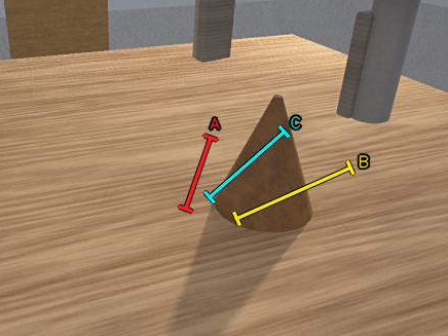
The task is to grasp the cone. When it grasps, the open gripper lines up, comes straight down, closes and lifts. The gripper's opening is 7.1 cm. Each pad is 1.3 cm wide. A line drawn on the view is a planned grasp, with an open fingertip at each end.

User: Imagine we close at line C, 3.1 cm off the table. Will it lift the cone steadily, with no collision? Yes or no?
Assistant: Yes
